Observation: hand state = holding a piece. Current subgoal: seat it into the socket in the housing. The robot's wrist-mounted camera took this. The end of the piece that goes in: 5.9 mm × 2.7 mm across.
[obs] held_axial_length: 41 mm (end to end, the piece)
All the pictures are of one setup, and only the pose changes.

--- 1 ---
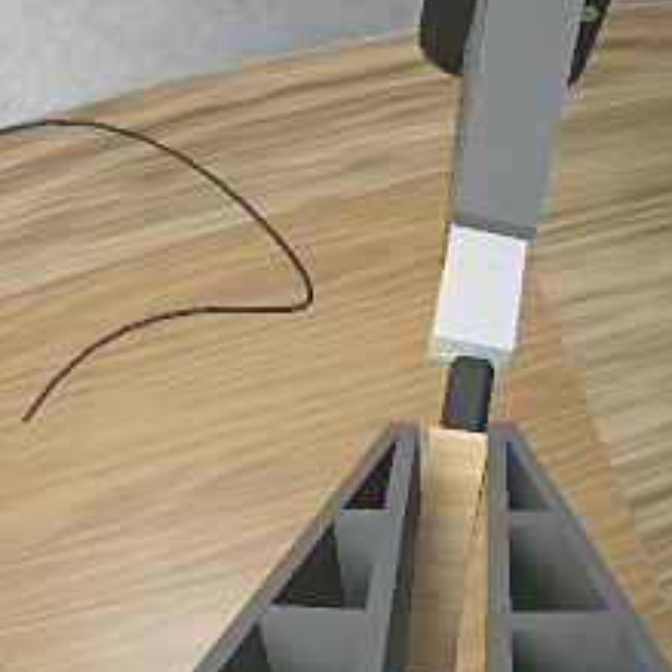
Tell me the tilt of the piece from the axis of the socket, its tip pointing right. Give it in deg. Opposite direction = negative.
0

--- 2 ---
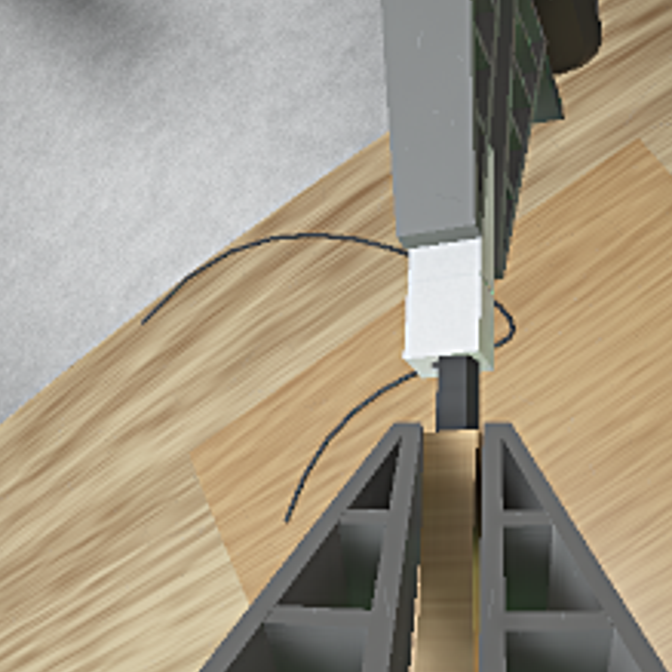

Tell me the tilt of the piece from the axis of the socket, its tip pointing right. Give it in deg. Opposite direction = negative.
0
